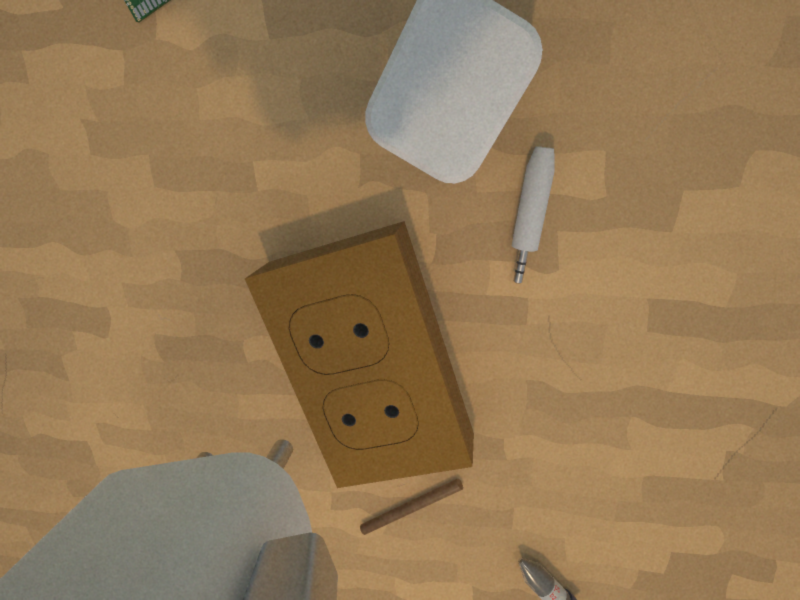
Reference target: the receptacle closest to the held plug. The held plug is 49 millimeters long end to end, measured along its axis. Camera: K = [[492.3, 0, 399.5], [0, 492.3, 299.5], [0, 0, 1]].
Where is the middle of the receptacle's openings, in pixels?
(338, 336)
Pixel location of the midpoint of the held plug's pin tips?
(245, 452)
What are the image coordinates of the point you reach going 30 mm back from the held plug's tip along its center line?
(168, 565)
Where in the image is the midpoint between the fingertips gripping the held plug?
(140, 593)
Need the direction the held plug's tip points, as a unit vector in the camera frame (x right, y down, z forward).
[0.13, -0.33, 0.93]
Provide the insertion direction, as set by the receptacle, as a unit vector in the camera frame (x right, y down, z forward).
[0.16, -0.35, 0.92]
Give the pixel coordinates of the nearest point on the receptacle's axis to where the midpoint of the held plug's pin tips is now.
(238, 487)
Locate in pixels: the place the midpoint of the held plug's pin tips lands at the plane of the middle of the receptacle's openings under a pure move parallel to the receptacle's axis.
(344, 312)
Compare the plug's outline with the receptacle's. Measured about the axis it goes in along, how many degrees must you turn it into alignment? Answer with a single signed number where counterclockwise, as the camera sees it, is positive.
+3 degrees
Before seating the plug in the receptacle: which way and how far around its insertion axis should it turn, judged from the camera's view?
counterclockwise 3°
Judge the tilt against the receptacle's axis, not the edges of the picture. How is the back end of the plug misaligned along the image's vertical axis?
Tilted up
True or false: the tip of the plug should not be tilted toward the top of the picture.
False
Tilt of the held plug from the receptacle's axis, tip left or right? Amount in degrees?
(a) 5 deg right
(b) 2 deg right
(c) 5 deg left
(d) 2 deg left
d
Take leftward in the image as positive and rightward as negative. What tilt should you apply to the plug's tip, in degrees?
-2°
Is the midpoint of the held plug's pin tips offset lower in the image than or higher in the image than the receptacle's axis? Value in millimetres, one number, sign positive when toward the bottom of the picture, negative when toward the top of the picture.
-10
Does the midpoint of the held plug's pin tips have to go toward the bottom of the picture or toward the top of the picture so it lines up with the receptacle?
Down
